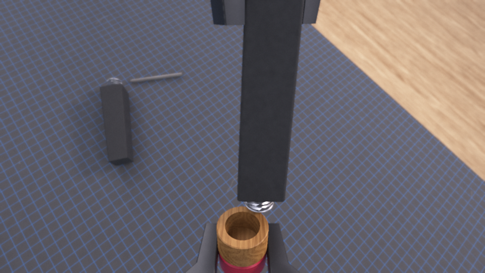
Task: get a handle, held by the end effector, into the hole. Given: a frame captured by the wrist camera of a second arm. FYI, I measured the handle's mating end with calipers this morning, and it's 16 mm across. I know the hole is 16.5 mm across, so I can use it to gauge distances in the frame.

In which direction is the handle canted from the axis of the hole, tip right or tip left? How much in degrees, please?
Left, 1°
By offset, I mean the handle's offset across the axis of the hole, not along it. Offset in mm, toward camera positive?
-14.9 mm
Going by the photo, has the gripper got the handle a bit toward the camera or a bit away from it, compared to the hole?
A bit away from the camera, 14.9 mm.
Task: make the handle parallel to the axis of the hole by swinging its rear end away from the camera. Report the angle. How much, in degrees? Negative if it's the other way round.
1
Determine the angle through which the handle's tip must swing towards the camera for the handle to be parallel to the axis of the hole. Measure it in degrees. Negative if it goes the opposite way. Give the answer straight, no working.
1
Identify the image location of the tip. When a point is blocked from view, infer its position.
(258, 202)
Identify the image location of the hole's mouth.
(242, 225)
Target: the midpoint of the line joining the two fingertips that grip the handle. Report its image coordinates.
(267, 24)
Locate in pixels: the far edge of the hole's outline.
(243, 211)
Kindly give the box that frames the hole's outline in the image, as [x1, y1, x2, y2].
[224, 211, 260, 240]
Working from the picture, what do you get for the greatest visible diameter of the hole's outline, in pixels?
35 px
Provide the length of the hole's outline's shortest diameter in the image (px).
29 px
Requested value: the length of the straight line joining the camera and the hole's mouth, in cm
11.3 cm
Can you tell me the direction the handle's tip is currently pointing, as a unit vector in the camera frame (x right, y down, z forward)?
[-0.01, 0.87, 0.49]
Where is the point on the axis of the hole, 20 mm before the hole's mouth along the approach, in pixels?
(242, 192)
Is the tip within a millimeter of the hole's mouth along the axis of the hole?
Yes
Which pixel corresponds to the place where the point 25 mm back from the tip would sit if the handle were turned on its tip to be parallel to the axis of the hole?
(260, 162)
